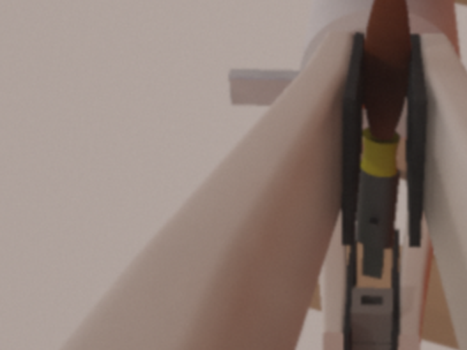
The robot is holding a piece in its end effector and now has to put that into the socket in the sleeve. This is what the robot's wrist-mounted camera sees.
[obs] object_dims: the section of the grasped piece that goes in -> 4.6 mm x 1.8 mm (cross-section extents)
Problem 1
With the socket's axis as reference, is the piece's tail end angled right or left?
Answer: Right
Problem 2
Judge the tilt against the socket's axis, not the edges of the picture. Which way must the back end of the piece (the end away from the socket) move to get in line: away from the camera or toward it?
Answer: Away from the camera
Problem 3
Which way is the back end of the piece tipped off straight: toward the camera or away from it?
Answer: The back end is tipped toward the camera.
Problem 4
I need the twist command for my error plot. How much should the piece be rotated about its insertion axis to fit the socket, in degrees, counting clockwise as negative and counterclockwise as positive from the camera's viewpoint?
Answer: 11°
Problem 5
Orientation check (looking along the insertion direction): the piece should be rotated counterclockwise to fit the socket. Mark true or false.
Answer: True
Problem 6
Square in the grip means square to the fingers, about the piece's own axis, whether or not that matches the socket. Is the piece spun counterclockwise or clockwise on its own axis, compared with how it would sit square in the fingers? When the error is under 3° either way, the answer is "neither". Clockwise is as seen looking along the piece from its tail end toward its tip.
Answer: Clockwise
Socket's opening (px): (372, 300)
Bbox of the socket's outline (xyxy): [360, 295, 383, 305]
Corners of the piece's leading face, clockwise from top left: (363, 268), (382, 272), (381, 279), (361, 275)
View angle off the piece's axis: 30°
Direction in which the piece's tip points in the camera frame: [-0.04, 0.67, 0.74]
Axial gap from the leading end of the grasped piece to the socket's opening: 13.2 mm
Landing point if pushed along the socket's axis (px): (371, 304)
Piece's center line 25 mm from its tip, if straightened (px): (373, 207)
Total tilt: 3°
